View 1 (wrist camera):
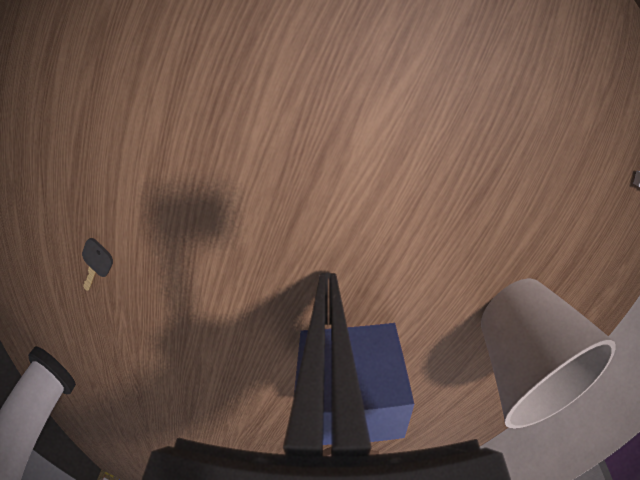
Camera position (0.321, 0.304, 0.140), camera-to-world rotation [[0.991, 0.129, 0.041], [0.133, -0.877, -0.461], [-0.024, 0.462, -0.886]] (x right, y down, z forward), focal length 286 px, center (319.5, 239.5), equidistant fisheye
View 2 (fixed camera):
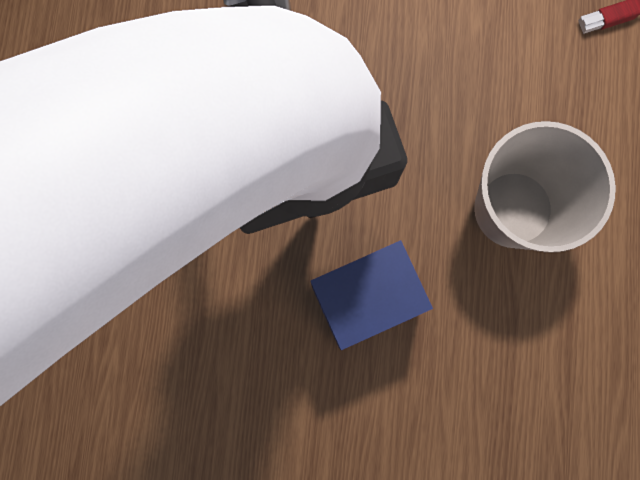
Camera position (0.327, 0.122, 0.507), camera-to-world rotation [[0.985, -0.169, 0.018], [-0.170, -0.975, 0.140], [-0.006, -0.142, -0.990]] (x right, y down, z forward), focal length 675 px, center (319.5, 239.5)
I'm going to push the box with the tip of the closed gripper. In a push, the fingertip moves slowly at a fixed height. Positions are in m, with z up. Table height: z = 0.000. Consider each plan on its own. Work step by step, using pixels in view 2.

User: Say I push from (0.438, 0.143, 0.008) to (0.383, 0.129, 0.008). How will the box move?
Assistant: Center of mass: (368, 297)
Path: (467, 281) to (397, 313)
Looking along the push, its line passes 0.019 m left of the center of mass.
Pushing on the left turns it clockwise.
Answer: It slides, and turns clockwise by about 15° (seen from above).

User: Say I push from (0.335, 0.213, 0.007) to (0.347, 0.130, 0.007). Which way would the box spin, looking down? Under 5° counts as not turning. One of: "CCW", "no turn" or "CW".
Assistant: Center of mass: (368, 297)
Path: (314, 213) to (349, 319)
Looking along the push, its line passes 0.016 m right of the center of mass.
Pushing on the right turns it counterclockwise.
Answer: CCW

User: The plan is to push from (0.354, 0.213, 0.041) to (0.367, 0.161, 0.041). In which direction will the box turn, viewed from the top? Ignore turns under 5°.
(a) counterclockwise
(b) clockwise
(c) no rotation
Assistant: Center of mass: (368, 297)
Path: (340, 200) to (372, 270)
Looking along the push, its line passes 0.010 m left of the center of mass.
Pushing on the left turns it clockwise.
Answer: b
